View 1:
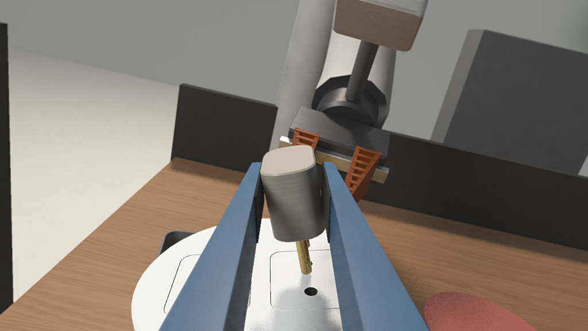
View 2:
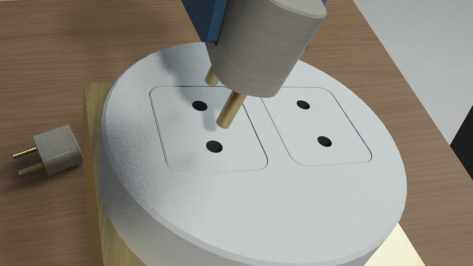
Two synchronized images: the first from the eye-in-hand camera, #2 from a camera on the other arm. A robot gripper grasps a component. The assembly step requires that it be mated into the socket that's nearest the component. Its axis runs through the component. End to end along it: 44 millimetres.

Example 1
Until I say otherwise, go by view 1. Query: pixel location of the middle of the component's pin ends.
(306, 258)
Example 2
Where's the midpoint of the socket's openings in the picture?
(308, 276)
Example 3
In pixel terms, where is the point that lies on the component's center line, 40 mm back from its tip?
(289, 168)
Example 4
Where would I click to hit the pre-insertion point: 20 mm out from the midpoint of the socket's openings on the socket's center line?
(309, 235)
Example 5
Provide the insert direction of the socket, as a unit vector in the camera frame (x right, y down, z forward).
[0.00, 0.94, 0.35]
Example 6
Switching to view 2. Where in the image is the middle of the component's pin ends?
(215, 102)
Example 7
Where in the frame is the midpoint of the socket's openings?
(206, 125)
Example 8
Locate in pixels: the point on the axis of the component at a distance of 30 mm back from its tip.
(257, 22)
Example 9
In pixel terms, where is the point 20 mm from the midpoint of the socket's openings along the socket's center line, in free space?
(220, 76)
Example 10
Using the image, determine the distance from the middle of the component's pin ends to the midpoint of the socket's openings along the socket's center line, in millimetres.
9.2 mm
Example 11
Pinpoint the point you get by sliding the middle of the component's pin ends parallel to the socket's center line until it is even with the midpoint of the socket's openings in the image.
(209, 124)
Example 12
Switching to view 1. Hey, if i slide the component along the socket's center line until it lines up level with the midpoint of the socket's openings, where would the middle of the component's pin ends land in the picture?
(305, 277)
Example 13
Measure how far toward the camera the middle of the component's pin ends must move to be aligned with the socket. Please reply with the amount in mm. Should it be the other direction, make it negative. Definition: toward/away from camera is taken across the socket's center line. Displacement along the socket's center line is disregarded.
-0.6
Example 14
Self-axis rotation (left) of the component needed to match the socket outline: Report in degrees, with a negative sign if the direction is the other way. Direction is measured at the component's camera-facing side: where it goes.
-3.3
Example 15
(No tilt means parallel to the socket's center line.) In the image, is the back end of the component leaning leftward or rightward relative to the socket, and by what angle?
Leftward, 9.4°
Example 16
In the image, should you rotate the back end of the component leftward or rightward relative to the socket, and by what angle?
Rightward, 9.4°
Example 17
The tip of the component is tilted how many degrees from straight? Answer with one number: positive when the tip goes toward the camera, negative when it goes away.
+1.6°
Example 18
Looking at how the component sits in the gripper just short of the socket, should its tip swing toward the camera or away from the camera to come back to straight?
Its tip should swing 1.6° away from the camera.
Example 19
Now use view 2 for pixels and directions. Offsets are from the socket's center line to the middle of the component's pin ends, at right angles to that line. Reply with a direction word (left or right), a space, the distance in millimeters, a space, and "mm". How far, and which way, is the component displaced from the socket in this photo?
right 0.9 mm
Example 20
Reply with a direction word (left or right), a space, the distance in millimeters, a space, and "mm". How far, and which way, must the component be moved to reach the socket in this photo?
left 0.9 mm
